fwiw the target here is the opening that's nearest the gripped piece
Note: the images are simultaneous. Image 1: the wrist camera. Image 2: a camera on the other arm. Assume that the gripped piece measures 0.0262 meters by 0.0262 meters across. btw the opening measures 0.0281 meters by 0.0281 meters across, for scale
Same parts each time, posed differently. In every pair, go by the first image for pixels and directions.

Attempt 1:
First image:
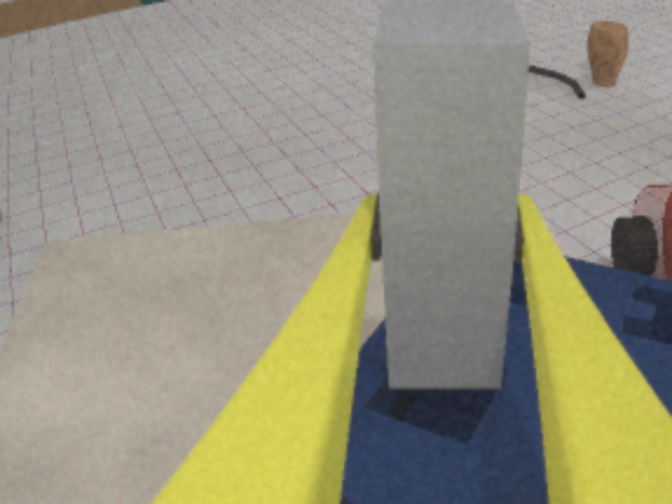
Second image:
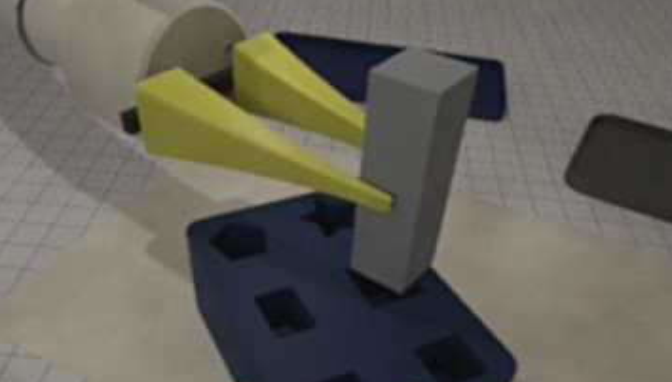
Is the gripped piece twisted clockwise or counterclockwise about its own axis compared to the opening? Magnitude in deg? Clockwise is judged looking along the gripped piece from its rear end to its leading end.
26 degrees counterclockwise
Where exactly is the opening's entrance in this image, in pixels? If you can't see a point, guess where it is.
(438, 388)
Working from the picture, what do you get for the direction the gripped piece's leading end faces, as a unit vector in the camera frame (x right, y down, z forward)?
[-0.01, 0.88, 0.47]
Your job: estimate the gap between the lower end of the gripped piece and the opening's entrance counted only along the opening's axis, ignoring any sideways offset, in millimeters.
11.8

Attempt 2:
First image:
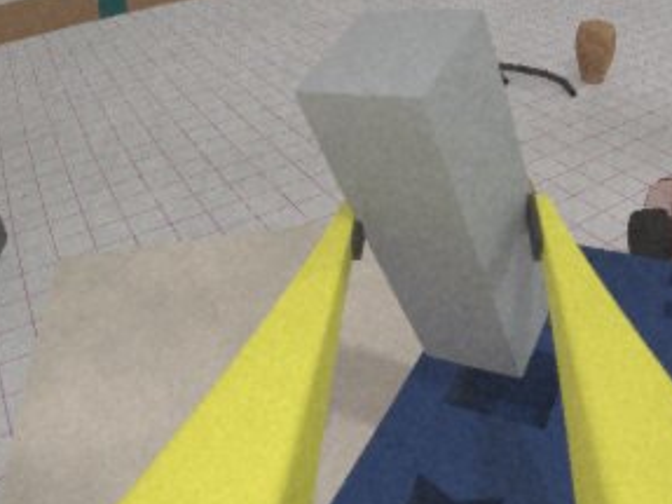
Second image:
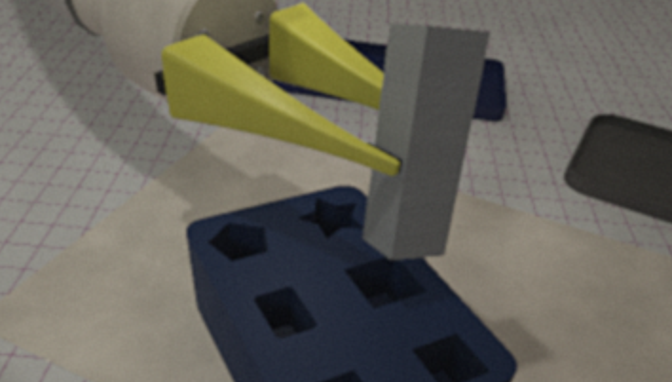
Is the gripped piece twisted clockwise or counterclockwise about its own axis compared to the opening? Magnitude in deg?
6 degrees clockwise
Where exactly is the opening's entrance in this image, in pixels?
(508, 379)
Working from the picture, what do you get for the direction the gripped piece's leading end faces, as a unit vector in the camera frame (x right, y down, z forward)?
[0.27, 0.75, 0.60]
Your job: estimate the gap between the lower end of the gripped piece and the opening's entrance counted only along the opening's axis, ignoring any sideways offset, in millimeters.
18.3

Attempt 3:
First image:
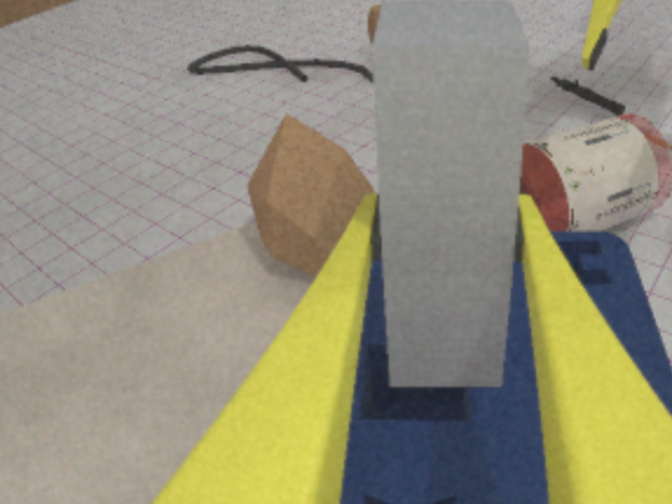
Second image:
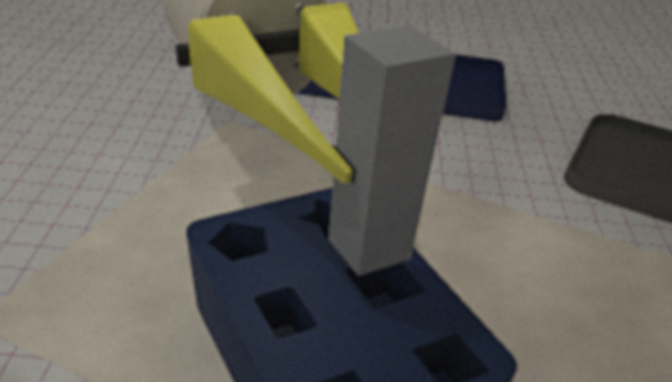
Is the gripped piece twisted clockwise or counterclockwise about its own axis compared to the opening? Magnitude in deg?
1 degree counterclockwise
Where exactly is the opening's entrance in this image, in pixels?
(414, 380)
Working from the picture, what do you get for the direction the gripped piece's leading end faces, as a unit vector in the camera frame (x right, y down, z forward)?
[0.00, 0.88, 0.48]
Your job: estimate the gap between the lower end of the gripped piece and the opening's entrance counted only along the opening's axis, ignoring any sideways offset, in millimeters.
17.6
